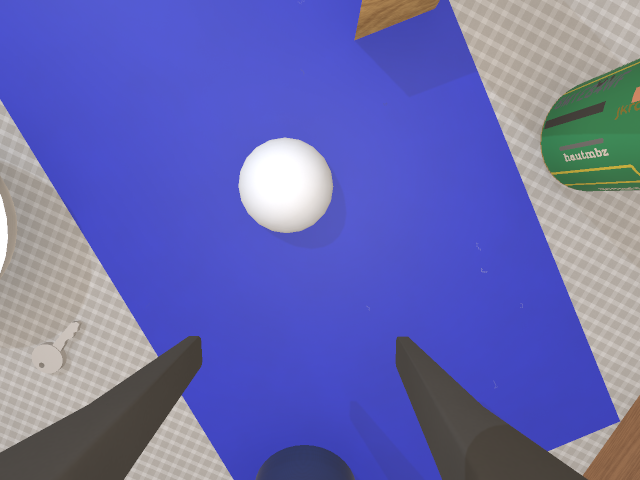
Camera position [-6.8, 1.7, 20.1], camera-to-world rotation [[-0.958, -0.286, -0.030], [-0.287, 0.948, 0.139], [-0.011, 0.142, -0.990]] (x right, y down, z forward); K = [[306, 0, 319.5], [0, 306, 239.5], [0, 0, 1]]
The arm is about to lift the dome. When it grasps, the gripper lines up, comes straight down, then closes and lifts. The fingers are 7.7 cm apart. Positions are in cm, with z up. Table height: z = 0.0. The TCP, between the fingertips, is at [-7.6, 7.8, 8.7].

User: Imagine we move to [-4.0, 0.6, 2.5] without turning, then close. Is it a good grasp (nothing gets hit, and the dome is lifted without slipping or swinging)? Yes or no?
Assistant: No

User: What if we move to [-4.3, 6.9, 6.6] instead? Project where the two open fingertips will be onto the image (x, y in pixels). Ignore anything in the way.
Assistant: [155, 289] and [323, 289]

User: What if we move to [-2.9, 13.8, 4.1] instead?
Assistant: [128, 382] and [263, 382]
